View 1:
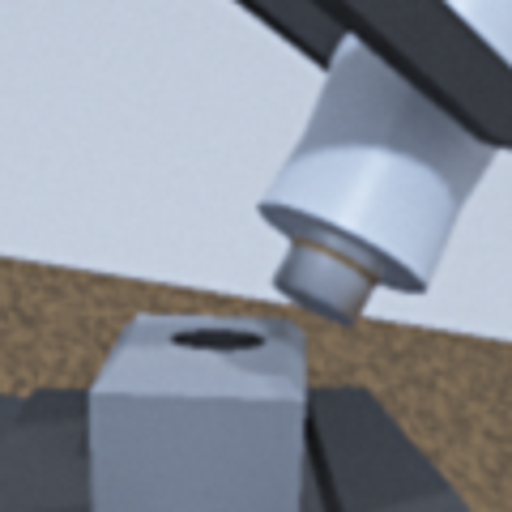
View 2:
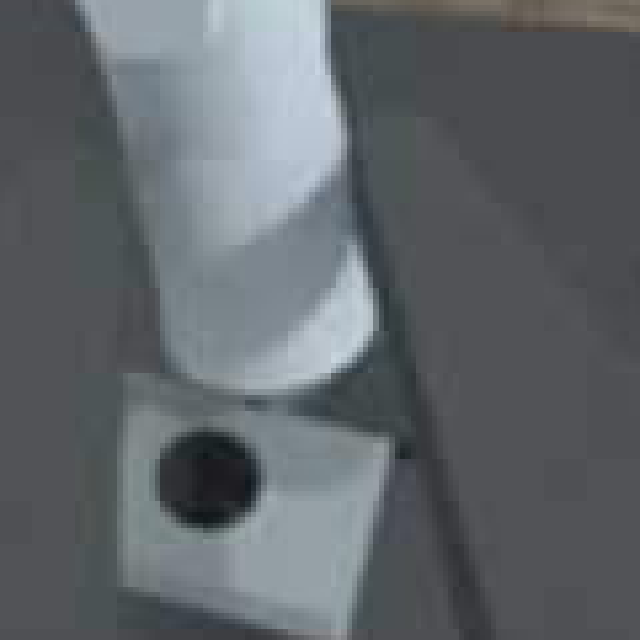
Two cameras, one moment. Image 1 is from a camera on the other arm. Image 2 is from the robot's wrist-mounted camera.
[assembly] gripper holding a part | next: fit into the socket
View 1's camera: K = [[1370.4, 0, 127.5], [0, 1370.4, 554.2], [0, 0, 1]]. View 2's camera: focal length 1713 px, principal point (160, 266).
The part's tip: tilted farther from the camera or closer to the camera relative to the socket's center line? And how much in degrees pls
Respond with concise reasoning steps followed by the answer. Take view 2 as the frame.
If it were straight, the part would be seen about 23° from end-on
It's seen about 52° from end-on
Its back end leans 52 - 23 = 29° farther from the camera, so its tip points closer to the camera
So: 29° closer
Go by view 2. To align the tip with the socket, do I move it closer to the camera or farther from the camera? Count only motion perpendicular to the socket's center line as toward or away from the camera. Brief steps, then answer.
View 2: tip at (279, 379), socket at (208, 478)
View 1: tip at (312, 304), socket at (218, 339)
Let g be the gap along the axis, d the offset away from view 2's camera, and s the offset to the right in view 2
s ≈ 5.2 mm
In view 2 it looks 9.5 mm out along the axis: 0.32 g + 0.94 d - 0.05 s = 9.5
In view 1 it looks 3.6 mm out along the axis: 0.97 g + 0.02 d - 0.23 s = 3.6
Solving: g = 4.8 mm, d = 8.8 mm
So: closer
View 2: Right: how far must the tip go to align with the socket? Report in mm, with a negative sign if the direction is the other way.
-5.2
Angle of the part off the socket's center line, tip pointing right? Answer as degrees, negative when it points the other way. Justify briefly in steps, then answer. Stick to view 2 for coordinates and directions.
Tip at (279, 379)
30 mm back along its center line: (223, 91)
If it were straight, that would be at (307, 227)
The difference has a component of 104.1 px left
At about 12.86 px/mm, that's 104.1 / 12.86 = 8.1 mm
Its back end leans asin(8.1 / 30) = 16° that way, so its tip points right
So: 16
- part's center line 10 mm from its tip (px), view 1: (360, 213)
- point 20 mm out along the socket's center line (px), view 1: (224, 137)
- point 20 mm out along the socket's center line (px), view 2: (216, 398)
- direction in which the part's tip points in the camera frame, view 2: [0.19, 0.81, 0.55]
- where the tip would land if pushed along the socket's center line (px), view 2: (276, 398)
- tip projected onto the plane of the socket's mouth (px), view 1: (309, 352)
